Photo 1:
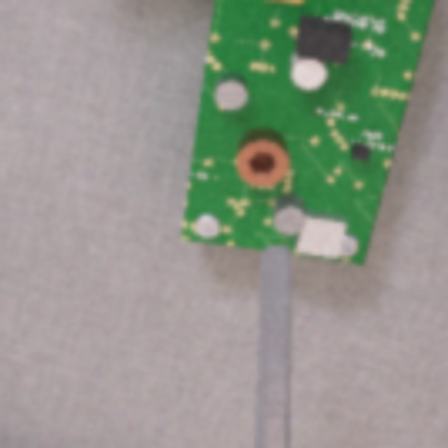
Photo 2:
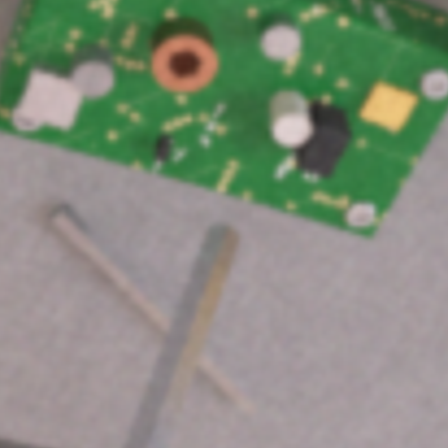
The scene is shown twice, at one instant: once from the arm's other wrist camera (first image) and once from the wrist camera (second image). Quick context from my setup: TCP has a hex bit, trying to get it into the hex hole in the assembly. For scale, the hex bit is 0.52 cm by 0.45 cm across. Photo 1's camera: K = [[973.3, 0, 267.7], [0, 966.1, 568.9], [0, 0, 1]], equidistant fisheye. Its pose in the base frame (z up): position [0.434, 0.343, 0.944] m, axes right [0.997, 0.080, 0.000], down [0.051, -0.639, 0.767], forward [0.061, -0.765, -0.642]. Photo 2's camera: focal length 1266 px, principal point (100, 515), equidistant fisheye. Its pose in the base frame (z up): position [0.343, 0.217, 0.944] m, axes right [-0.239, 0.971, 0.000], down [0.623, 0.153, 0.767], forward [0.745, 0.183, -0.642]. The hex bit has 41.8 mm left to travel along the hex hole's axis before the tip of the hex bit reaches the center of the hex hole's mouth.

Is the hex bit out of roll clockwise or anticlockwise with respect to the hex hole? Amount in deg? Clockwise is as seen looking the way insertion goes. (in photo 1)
Hard to tell from this view: somewhere between 5 degrees clockwise and 27 degrees anticlockwise. A closer look or another angle would help.
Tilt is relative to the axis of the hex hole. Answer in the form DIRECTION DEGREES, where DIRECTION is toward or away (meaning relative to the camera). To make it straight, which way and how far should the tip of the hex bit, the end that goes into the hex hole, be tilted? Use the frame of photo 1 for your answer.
away 16
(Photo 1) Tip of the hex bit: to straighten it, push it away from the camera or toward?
Away
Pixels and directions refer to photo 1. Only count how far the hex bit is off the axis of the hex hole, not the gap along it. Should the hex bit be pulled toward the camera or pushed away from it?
pushed
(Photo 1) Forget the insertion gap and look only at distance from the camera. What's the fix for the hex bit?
Move it away from the camera.
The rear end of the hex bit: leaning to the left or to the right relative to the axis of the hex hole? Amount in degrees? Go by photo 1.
1 degree left
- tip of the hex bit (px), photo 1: (277, 253)
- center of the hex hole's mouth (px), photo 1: (262, 164)
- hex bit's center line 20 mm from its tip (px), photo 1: (275, 348)
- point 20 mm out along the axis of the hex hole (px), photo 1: (262, 210)
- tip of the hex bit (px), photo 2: (222, 235)
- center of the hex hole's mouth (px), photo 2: (184, 64)
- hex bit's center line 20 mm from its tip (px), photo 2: (191, 320)
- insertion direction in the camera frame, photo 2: [0.00, -0.77, 0.64]
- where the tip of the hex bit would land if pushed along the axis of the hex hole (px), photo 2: (203, 81)
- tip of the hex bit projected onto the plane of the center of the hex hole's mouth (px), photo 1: (275, 147)
